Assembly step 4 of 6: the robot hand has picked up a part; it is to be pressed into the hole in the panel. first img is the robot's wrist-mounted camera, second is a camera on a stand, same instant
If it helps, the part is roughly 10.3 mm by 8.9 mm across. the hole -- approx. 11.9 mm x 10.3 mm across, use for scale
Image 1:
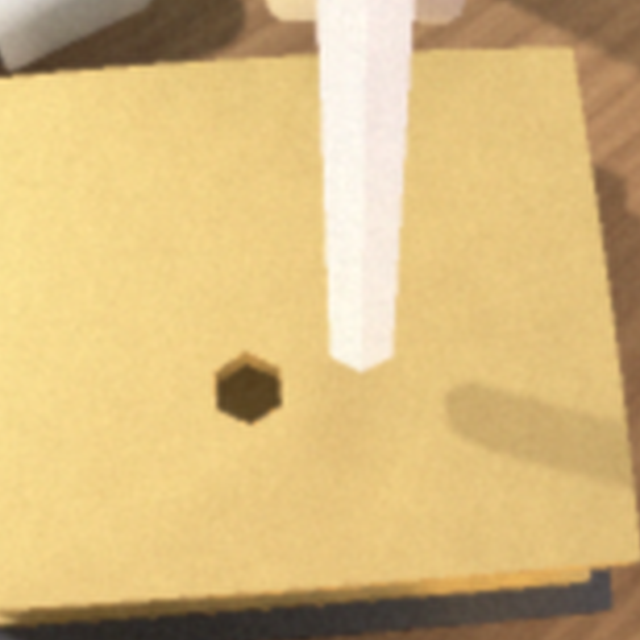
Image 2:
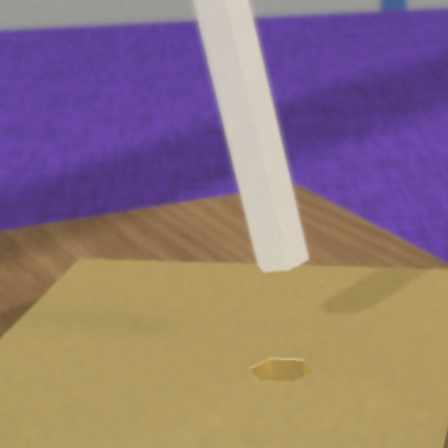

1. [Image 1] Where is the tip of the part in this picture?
(361, 341)
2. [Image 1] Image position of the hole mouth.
(248, 388)
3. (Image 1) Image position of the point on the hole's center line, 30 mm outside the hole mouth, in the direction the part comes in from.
(246, 336)
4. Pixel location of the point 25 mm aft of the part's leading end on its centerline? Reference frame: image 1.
(362, 258)
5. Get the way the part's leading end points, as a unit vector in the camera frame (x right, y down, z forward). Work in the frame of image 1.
[0.00, 0.33, 0.94]
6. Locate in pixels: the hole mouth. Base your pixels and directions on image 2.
(282, 369)
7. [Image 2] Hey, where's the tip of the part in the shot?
(283, 263)
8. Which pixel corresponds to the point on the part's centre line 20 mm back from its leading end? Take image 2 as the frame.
(259, 163)
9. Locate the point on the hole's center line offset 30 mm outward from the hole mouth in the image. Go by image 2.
(276, 210)
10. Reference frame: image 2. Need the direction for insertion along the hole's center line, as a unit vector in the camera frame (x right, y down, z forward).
[0.04, 0.94, 0.33]
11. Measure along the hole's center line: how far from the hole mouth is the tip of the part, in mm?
14.6 mm
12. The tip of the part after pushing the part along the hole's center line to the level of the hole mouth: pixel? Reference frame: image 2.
(286, 335)
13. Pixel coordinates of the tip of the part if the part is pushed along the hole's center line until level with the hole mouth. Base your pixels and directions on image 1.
(354, 365)
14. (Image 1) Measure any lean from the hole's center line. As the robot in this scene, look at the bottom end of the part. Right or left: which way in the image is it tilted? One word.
right
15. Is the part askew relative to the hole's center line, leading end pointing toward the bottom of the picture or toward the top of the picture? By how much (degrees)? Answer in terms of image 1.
Down, 10°
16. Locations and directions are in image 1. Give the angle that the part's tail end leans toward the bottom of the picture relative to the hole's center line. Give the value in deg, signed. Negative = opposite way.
-10
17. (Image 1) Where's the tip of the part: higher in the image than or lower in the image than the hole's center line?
Higher
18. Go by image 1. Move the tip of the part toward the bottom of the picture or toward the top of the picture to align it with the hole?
Down
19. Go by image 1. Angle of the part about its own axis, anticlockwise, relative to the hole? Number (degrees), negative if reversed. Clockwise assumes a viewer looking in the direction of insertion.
-6
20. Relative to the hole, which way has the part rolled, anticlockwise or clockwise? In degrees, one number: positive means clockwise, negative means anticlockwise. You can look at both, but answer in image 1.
6
